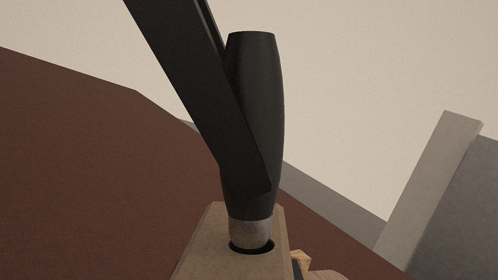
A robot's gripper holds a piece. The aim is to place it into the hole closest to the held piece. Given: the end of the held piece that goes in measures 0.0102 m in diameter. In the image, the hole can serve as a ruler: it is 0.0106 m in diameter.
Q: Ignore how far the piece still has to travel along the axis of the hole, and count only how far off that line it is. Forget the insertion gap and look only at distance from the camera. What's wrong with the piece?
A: Too close to the camera.

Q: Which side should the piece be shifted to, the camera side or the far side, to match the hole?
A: The far side, 1.8 mm.

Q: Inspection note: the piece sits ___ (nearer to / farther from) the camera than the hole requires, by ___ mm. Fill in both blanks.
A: Nearer to, 1.8 mm
